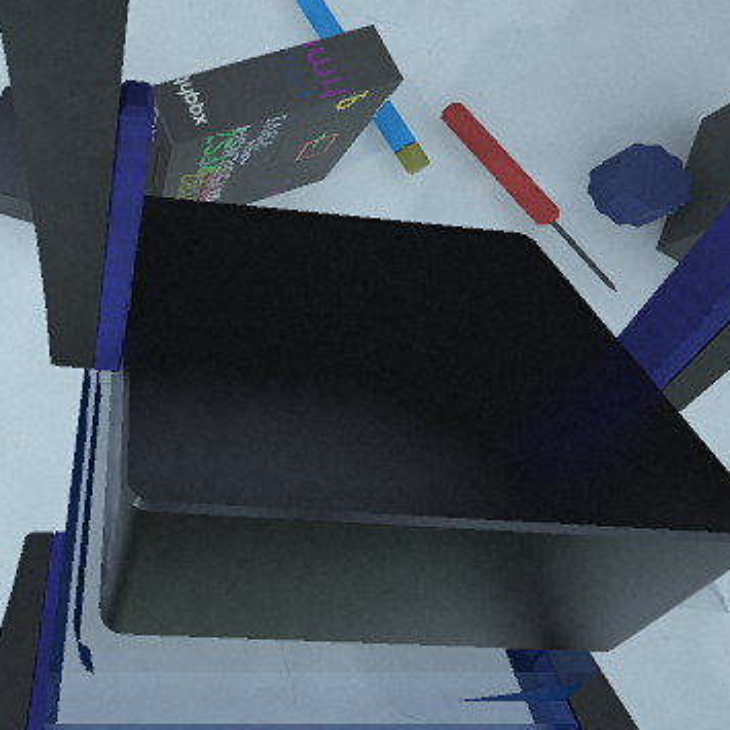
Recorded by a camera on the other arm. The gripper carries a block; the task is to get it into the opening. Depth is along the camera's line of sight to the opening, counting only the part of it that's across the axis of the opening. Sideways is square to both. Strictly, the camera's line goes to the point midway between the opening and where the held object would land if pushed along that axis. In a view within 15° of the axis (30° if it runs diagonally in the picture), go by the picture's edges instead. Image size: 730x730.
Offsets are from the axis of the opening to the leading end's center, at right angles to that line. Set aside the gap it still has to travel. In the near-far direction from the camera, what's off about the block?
It's too near the camera.
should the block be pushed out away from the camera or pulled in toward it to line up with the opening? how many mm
pushed out away from the camera, 2.1 mm
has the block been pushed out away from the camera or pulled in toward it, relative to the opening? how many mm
pulled in toward the camera, 2.1 mm
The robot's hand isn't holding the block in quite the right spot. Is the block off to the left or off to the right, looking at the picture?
It's off to the right.
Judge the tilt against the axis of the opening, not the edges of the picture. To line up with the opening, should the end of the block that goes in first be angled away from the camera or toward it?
away
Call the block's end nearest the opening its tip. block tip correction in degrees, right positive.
7
